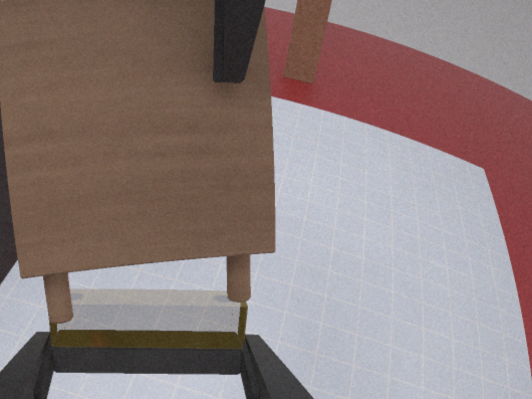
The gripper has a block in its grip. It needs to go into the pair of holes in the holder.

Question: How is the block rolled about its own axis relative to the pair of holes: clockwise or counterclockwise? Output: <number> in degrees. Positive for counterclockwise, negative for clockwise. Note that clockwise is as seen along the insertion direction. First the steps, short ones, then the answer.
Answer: Across its tip, its midline runs from [49, 321] to [249, 298]
Matched to the pair of holes, that would run from [51, 316] to [254, 302]
So it's rolled about 9° counterclockwise
Answer: +9
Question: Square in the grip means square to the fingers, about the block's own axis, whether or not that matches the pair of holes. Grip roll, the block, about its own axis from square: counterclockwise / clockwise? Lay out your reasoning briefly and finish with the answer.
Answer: Across its tip, its midline runs from [49, 321] to [249, 298]
Square in the fingers, that would run from [56, 311] to [256, 308]
So it's rolled about 19° counterclockwise
Answer: Counterclockwise
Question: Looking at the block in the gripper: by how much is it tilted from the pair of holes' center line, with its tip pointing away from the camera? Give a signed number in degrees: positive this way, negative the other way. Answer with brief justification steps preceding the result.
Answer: If it were straight, the block would be seen about 68° from end-on
It's seen about 73° from end-on
Its back end leans 73 - 68 = 5° away from the camera, so its tip points towards the camera
Answer: -5
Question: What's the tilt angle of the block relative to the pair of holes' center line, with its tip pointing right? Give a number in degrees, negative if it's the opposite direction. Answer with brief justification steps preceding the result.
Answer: Tip at [152, 309]
50 mm back along its center line: [138, 111]
If it were straight, that would be at [156, 109]
The difference has a component of 18.6 px left
At about 4.3 px/mm, that's 18.6 / 4.3 = 4.3 mm
Its back end leans asin(4.3 / 50) = 5° that way, so its tip points right
Answer: +5
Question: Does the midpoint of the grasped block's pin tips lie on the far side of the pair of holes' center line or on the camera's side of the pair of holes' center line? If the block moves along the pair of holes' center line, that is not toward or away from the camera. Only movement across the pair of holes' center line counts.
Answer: Camera's side
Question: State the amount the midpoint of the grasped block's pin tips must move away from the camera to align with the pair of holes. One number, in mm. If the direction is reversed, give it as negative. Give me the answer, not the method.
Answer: +24.3
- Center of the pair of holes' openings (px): [148, 296]
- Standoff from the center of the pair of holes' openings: 5.8 mm
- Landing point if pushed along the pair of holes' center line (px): [152, 329]
